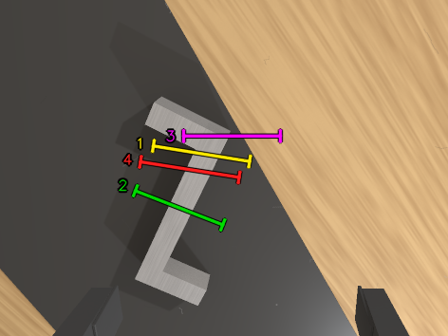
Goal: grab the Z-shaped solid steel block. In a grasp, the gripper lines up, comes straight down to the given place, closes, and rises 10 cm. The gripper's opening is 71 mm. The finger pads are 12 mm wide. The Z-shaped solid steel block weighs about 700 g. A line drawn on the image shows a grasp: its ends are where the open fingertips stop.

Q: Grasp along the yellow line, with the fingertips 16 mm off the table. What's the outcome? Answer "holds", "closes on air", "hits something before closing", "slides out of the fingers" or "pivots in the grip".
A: pivots in the grip
